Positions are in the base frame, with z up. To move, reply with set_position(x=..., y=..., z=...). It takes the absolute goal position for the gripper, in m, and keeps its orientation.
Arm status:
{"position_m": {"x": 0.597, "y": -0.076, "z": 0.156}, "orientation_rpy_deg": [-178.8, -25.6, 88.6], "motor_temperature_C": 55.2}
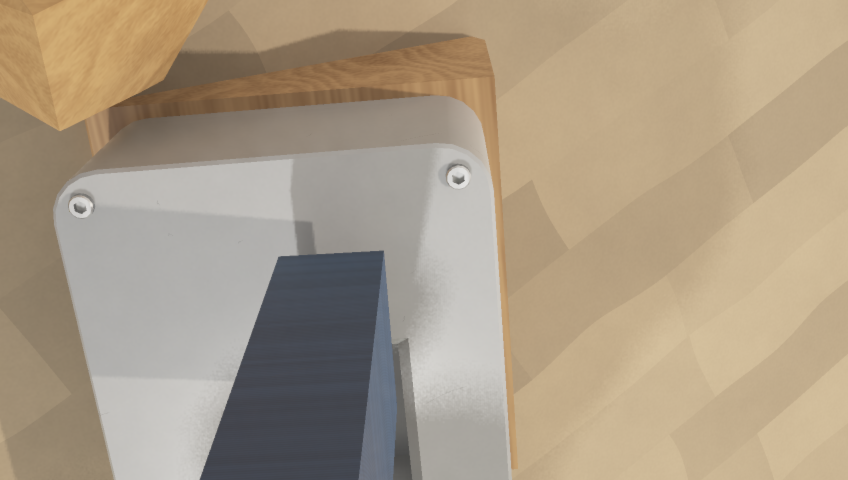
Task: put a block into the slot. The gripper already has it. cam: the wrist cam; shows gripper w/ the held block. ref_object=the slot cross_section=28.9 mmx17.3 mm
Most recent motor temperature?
55.2 C
